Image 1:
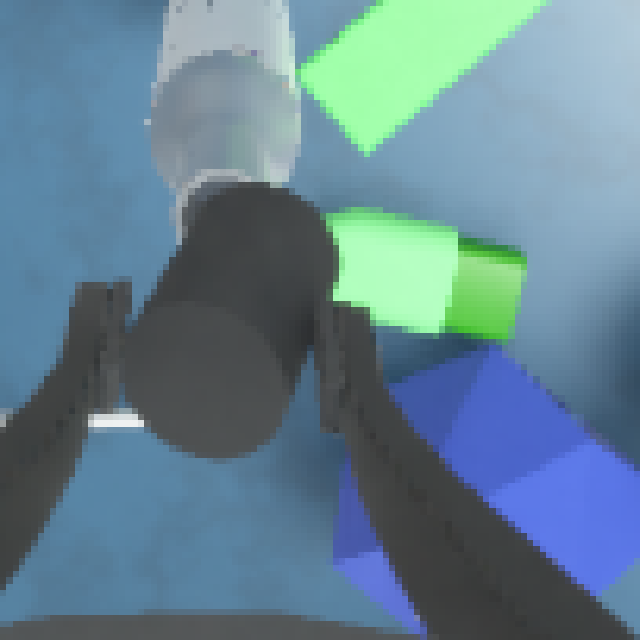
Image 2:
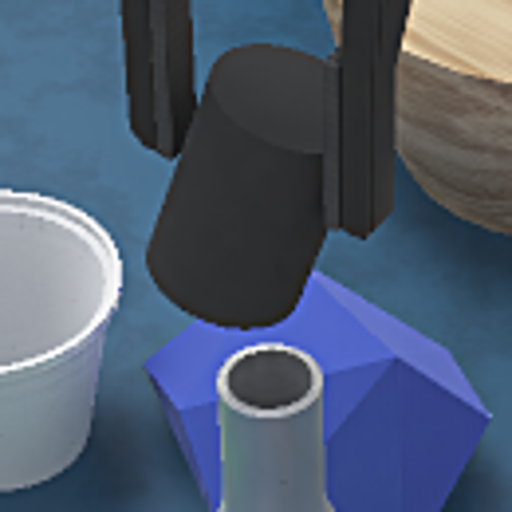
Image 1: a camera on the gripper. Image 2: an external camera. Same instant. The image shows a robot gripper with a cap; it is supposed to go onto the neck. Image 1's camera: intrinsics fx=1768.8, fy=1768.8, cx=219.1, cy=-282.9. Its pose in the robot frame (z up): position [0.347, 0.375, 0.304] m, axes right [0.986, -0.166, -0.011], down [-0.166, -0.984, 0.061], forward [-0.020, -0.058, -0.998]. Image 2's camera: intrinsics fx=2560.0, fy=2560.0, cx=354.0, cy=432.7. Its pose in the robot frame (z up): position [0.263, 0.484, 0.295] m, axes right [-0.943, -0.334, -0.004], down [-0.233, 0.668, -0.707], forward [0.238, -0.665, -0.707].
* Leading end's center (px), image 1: (265, 251)
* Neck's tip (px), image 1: (222, 217)
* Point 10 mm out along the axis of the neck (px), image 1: (221, 250)
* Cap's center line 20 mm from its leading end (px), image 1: (209, 365)
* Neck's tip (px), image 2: (269, 379)
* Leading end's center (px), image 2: (222, 275)
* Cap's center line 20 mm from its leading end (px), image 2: (283, 119)
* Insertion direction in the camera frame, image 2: [0.00, 0.71, 0.71]
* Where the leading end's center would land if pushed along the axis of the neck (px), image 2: (227, 369)
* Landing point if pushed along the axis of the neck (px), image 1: (263, 209)
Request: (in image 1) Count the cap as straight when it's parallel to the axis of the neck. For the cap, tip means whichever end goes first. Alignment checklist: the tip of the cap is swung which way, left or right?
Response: right
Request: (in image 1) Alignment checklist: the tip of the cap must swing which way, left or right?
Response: left
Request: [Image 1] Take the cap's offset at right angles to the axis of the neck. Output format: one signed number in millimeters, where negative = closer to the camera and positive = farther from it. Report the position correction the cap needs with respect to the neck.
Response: 0.8
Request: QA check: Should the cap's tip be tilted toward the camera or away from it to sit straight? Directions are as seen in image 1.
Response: The tip should be tilted 10° away from the camera.
